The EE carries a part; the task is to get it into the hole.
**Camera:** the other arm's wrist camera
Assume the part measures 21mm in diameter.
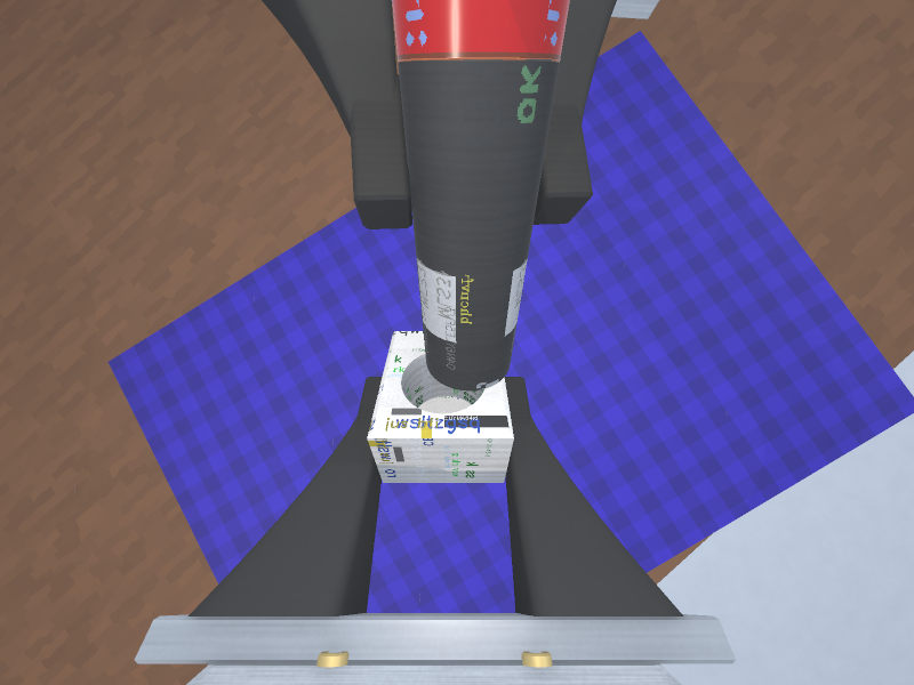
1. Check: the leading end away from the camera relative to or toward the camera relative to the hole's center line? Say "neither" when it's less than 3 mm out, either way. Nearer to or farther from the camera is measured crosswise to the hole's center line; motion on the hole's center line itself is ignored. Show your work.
Leading end at (468, 359), hole at (443, 378)
Gap along the axis ≈ 6.1 mm
Pushed straight in, it lands at (467, 375)
Its miss has a component of 2.6 px away from the camera
Scale that way ≈ 2.83 px/mm
Offset = 2.6 / 2.83 = 0.9 mm
=> neither

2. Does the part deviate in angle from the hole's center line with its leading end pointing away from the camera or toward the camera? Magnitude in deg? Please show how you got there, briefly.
If it were straight, the part would be seen about 46° from end-on
It's seen about 46° from end-on
Its rear end leans 46 - 46 = 0°
=> 0 degrees

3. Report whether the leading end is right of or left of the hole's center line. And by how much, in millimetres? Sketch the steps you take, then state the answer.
Leading end at (468, 359), hole at (443, 378)
Gap along the axis ≈ 6.1 mm
Pushed straight in, it lands at (467, 375)
Its miss has a component of 23.8 px right
Scale that way ≈ 3.8 px/mm
Offset = 23.8 / 3.8 = 6.3 mm
=> 6.3 mm right

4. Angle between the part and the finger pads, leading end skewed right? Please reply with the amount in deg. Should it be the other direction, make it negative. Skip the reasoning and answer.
1
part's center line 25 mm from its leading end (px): (471, 269)
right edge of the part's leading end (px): (509, 359)
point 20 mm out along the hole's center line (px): (441, 317)
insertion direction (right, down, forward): [0.00, 0.75, 0.66]
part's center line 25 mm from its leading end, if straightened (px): (471, 269)
